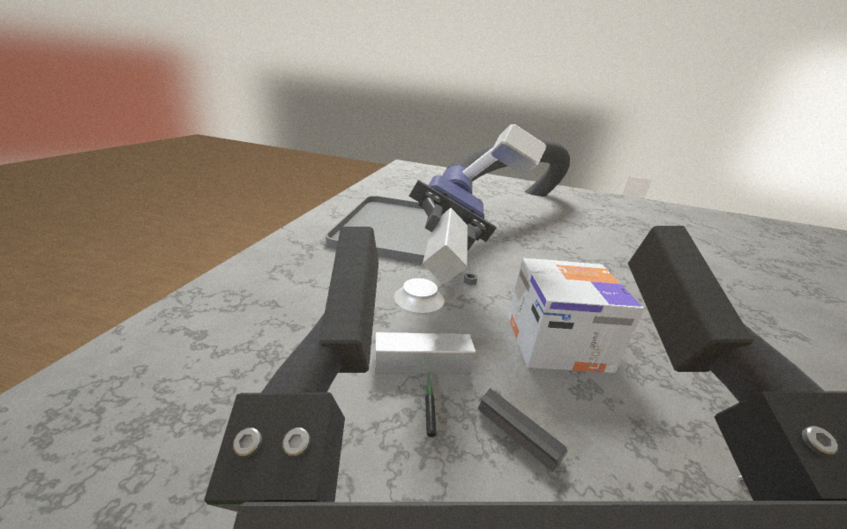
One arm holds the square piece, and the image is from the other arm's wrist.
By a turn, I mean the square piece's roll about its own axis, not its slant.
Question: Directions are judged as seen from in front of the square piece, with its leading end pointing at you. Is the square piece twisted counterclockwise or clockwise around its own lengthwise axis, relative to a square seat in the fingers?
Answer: clockwise

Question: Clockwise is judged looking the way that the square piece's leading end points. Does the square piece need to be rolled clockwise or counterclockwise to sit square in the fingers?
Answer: clockwise

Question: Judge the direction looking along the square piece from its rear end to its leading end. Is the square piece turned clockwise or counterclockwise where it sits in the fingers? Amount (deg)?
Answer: 16° counterclockwise

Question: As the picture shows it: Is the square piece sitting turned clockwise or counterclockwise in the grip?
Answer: clockwise
